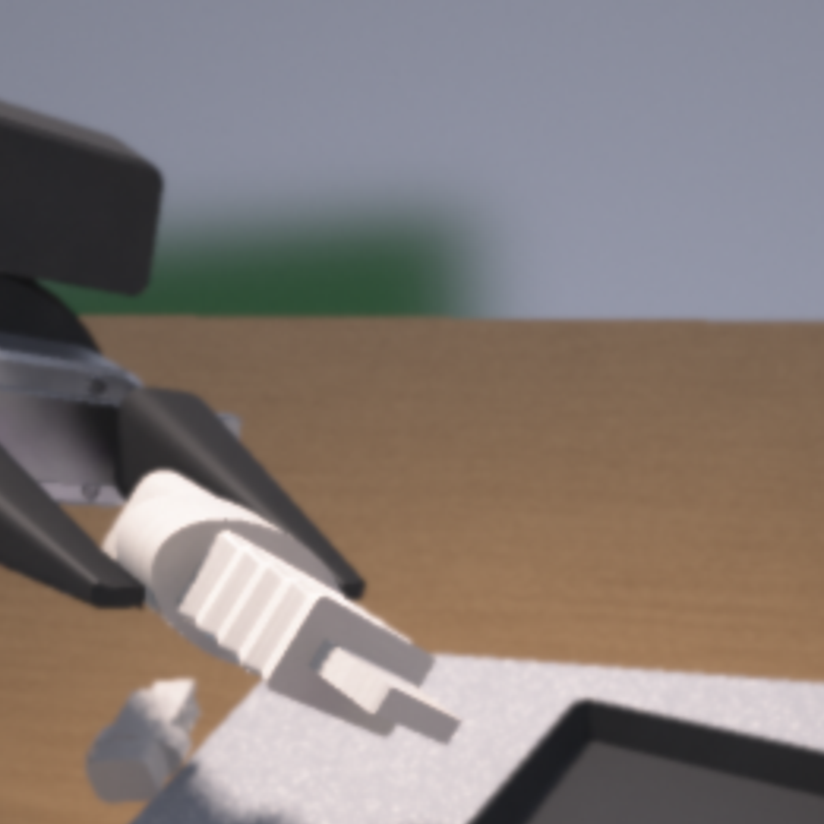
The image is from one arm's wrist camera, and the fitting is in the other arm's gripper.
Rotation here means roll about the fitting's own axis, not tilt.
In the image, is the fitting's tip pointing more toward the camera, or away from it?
Toward

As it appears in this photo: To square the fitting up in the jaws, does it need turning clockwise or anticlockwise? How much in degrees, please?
Anticlockwise, 27°

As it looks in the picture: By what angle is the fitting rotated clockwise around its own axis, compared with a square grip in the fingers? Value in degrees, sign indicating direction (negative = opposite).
27

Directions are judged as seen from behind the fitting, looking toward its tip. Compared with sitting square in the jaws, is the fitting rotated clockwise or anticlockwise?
Anticlockwise

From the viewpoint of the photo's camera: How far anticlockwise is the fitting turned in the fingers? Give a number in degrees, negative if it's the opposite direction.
-27
